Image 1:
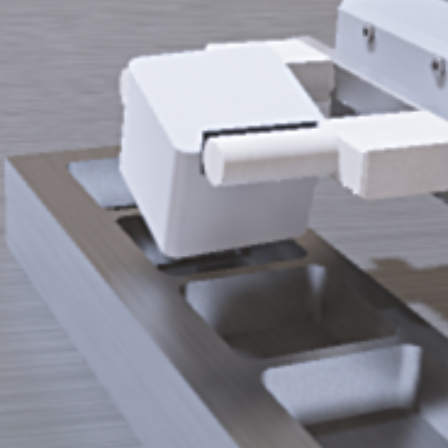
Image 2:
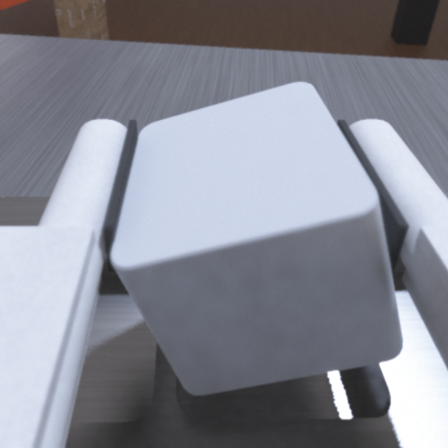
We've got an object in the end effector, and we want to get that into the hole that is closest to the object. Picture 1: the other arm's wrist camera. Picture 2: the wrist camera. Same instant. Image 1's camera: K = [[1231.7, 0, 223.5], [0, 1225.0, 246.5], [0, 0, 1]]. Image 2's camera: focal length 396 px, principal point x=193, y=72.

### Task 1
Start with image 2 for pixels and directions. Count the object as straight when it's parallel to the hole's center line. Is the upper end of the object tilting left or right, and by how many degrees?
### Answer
Left, 18 degrees

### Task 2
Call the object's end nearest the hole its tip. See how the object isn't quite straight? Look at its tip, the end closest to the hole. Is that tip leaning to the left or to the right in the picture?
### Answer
Right
